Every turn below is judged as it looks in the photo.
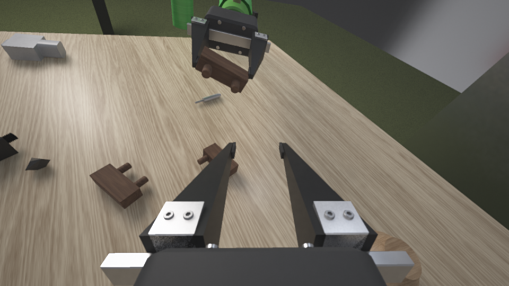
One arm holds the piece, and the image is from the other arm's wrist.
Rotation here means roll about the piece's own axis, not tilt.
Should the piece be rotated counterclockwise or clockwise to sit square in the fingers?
counterclockwise
